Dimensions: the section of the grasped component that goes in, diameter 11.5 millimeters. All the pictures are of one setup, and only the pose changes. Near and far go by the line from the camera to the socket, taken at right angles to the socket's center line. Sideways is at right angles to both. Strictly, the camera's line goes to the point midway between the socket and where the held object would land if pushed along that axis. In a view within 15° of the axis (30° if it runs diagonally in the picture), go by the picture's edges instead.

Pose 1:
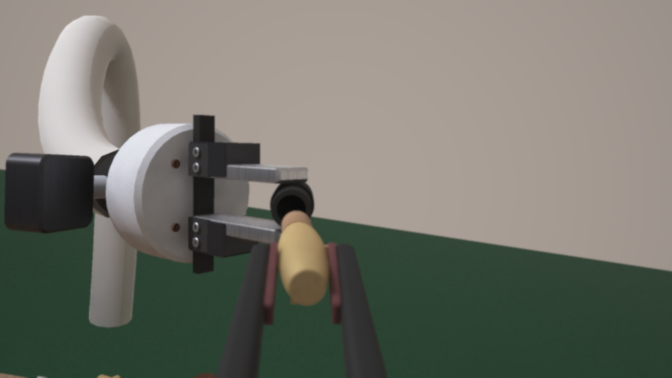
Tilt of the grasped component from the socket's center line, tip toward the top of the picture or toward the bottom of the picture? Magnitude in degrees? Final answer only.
Up, 3 deg

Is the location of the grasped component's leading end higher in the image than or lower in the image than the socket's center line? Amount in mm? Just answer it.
Lower, 2.6 mm

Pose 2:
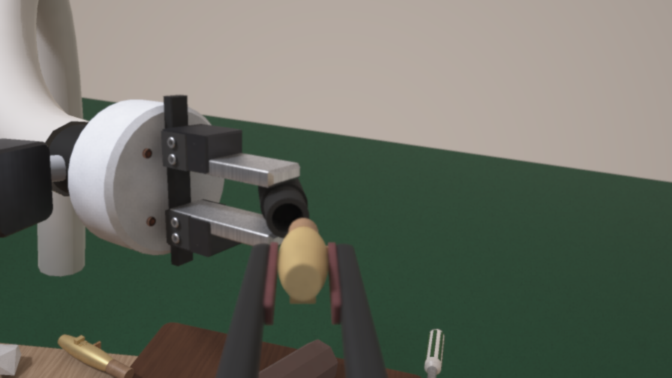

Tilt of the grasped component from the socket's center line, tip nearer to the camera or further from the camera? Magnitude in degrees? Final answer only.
Further, 12 deg

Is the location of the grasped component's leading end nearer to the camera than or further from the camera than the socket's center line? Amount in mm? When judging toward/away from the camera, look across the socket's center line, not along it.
Further, 2.6 mm

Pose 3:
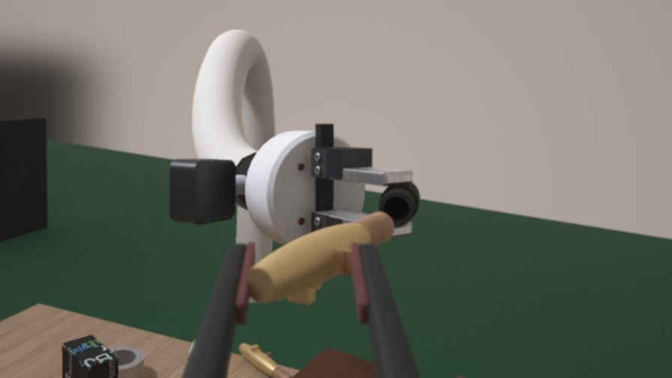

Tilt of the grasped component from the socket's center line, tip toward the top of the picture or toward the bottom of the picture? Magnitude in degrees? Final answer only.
Up, 2 deg

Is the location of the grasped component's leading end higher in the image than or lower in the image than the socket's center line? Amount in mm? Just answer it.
Higher, 3.9 mm

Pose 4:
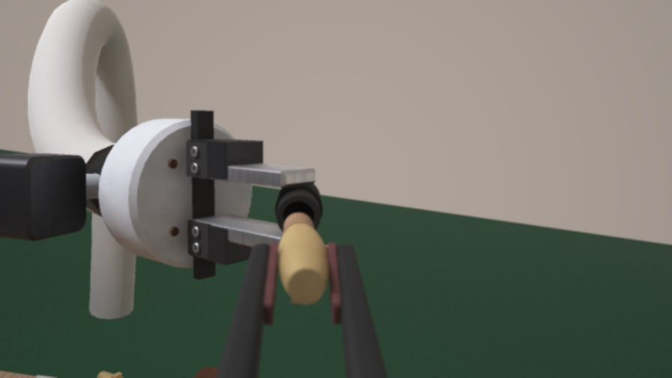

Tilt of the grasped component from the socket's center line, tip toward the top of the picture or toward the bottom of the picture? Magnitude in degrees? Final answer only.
0 deg

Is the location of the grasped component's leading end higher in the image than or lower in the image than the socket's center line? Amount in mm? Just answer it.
Lower, 2.0 mm

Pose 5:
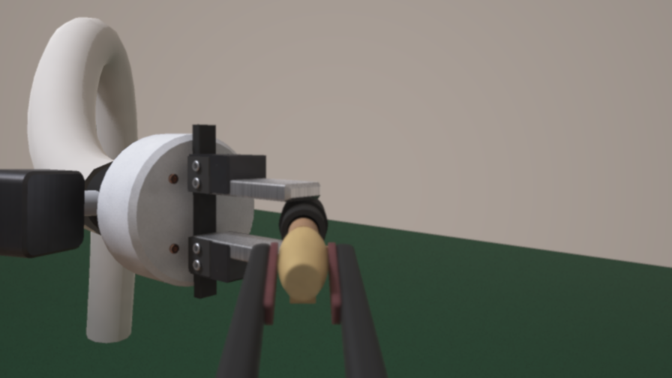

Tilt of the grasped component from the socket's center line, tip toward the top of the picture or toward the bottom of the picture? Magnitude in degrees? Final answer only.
0 deg

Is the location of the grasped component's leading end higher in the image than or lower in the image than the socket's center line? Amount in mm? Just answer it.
0.0 mm

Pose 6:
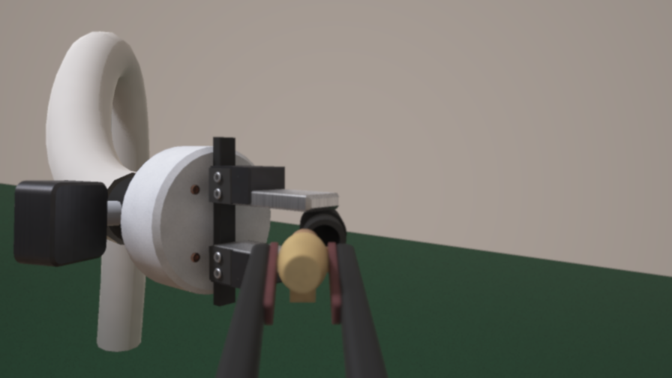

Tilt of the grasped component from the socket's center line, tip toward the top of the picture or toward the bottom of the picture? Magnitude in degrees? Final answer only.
Down, 4 deg

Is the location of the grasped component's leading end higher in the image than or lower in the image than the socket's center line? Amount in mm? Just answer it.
Higher, 0.6 mm

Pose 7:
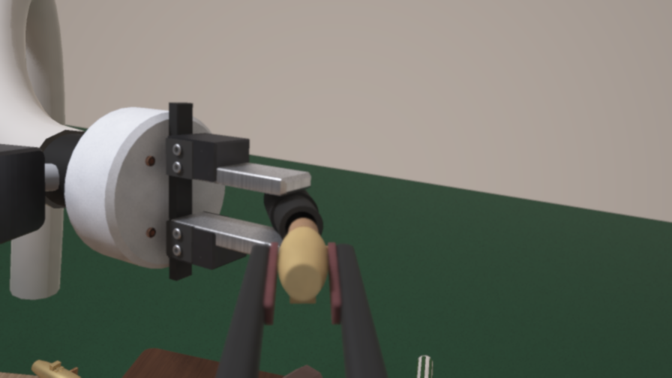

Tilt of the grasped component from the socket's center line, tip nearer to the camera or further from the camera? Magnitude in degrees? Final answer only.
Further, 11 deg

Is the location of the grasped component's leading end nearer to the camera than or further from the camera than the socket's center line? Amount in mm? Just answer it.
Further, 0.6 mm

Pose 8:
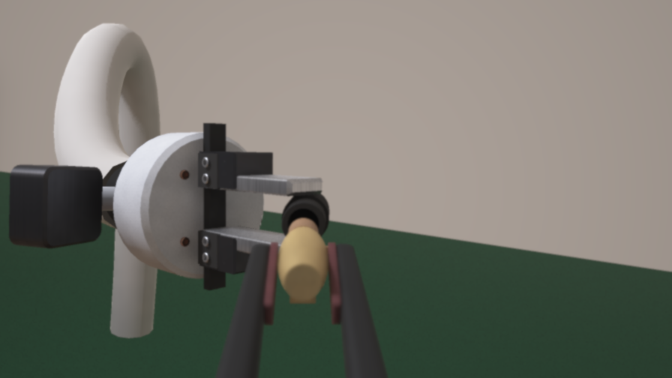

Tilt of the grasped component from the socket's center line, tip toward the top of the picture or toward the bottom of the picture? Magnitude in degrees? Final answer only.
Up, 1 deg

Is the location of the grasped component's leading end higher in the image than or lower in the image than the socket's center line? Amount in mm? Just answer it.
Lower, 1.7 mm
